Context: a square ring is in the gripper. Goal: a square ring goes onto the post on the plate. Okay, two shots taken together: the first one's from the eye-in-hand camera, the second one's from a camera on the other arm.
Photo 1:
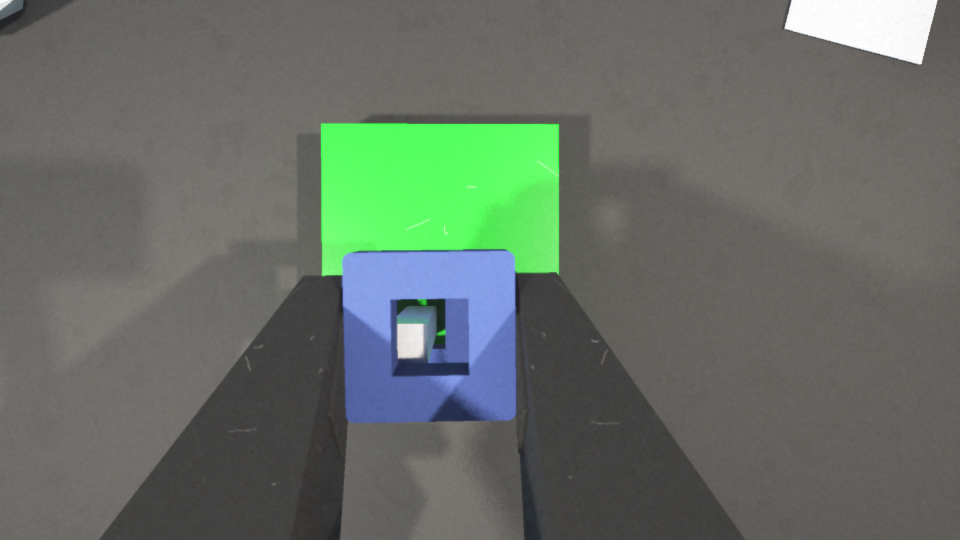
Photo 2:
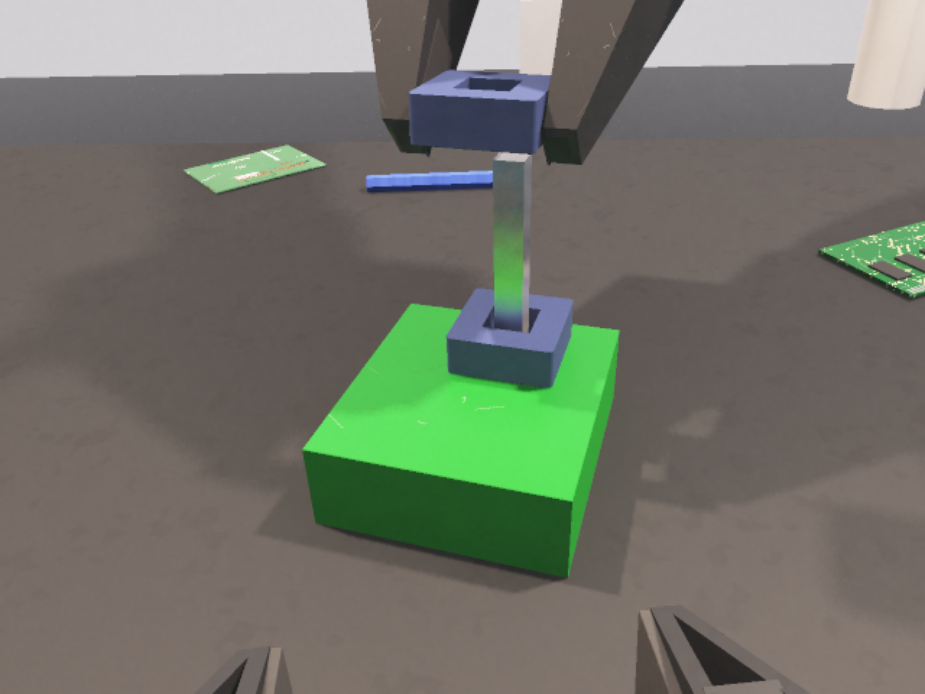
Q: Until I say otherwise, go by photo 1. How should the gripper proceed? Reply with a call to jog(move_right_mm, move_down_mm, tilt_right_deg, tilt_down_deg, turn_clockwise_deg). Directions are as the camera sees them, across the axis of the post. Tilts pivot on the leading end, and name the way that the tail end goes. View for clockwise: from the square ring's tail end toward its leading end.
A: jog(-5.0, 3.7, 1, -3, 1)
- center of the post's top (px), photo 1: (407, 344)
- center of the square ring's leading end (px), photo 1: (432, 327)
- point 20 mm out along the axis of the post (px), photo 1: (399, 358)
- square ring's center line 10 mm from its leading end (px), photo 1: (430, 336)
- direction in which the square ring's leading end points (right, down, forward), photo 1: [-0.02, -0.06, 1.00]
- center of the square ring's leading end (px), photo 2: (487, 134)
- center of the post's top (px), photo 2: (512, 155)
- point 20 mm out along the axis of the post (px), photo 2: (512, 69)
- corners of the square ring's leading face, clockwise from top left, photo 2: (408, 145), (448, 116), (560, 123), (534, 155)
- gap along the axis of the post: 6 mm
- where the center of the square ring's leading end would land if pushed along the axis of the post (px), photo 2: (488, 159)
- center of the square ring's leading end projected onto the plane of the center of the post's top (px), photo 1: (434, 324)
